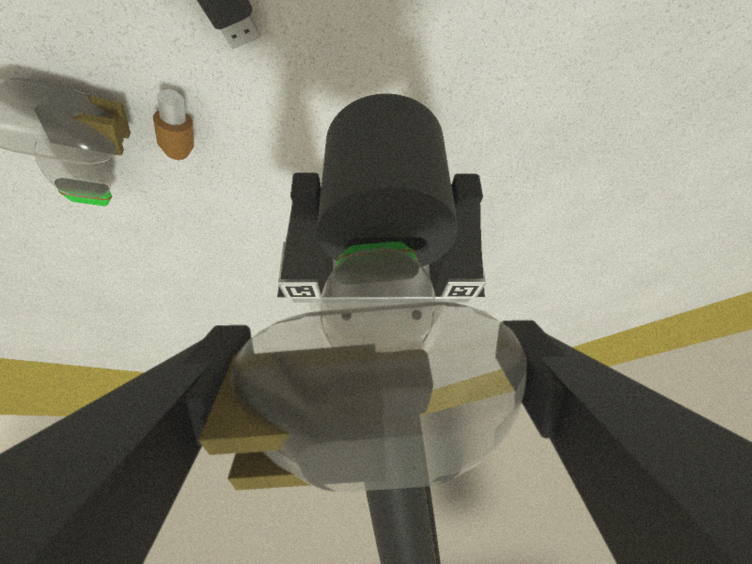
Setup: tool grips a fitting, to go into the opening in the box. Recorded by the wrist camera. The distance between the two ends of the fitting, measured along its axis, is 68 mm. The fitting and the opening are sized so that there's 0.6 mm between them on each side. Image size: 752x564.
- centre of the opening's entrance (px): [386, 246]
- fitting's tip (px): [376, 250]
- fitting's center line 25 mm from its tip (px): [377, 299]
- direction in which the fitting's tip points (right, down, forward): [-0.02, -0.58, 0.81]
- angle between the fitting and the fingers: 15 deg
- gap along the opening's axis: 1.6 mm
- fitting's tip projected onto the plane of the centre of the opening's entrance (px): [376, 245]
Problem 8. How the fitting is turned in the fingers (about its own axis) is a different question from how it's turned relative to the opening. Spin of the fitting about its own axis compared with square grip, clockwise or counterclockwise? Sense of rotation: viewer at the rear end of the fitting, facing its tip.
counterclockwise
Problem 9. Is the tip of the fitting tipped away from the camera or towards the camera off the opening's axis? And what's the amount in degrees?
24 deg away
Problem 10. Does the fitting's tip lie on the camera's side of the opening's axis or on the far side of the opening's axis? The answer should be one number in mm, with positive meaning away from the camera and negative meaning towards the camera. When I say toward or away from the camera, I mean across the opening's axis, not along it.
-0.3
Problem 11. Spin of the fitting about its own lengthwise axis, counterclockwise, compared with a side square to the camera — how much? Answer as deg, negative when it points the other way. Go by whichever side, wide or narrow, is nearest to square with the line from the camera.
5
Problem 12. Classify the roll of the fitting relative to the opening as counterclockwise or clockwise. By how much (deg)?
5 deg counterclockwise
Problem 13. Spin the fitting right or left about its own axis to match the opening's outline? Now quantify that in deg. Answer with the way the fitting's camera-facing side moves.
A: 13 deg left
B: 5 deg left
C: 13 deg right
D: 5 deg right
D
